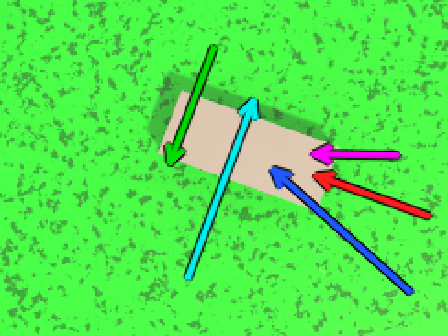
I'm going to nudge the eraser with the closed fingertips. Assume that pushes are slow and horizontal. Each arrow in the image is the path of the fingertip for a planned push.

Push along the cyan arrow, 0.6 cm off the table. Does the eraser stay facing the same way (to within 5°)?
No

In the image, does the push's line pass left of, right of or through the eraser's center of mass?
Left of it

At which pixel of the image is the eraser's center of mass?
(250, 151)

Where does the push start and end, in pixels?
From (188, 277) to (253, 101)
